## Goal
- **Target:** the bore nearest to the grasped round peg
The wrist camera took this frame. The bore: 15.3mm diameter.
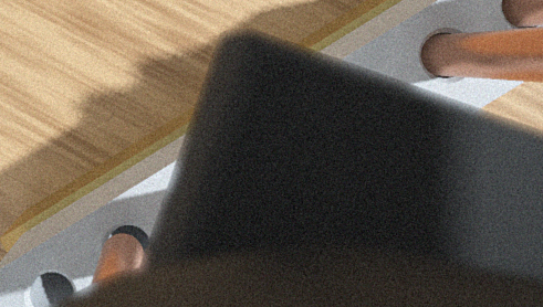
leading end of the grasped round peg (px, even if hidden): [122, 253]
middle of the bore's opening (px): [128, 249]
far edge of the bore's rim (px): [124, 272]
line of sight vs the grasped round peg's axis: 23°
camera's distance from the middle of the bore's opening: 17.5 cm
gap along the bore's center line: 4.9 mm
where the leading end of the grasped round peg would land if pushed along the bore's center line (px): [123, 247]
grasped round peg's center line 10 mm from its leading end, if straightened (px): [119, 267]
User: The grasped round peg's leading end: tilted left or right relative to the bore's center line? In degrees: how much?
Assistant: 0°
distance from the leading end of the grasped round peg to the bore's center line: 1.7 mm
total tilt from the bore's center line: 0°
